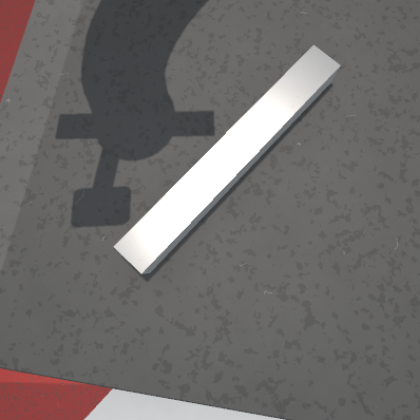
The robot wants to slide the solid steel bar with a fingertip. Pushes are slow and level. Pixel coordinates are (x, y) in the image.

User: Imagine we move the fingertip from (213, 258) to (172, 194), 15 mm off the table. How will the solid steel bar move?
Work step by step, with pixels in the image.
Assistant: In the image, it goes mostly up.
The center of mass is at (234, 155).
The push's line passes left of the center of mass.
Pushing up, left of the center of mass, turns it clockwise.
Answer: It slides, and turns clockwise by about 15° (seen from above).
